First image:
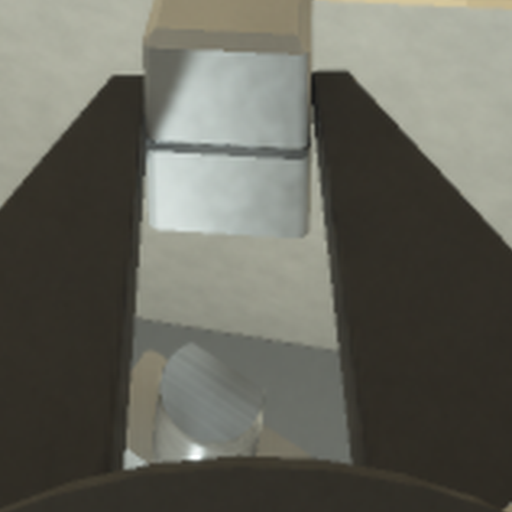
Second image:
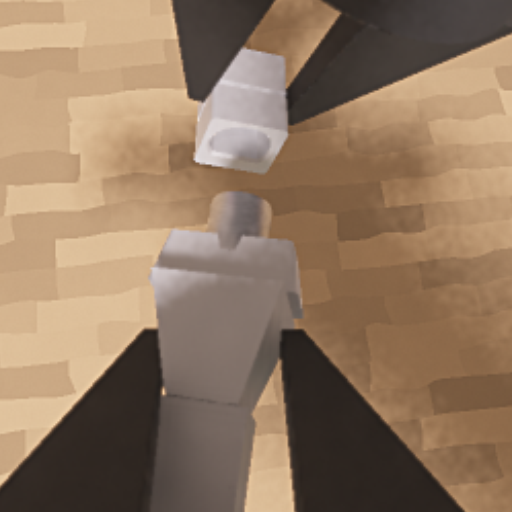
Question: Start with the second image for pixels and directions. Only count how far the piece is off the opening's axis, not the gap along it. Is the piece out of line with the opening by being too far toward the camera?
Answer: Yes

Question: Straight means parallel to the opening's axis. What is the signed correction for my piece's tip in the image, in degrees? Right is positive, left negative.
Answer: -8°

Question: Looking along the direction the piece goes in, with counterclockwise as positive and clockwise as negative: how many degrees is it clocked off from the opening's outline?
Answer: 24°

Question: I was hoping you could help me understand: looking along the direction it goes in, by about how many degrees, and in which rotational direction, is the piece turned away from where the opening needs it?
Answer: 24° counterclockwise

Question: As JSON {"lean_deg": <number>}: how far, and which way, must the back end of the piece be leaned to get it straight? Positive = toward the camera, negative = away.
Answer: {"lean_deg": 4}

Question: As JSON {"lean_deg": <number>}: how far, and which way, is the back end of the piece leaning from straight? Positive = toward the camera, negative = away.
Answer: {"lean_deg": -4}

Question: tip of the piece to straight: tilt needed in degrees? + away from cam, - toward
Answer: +4°
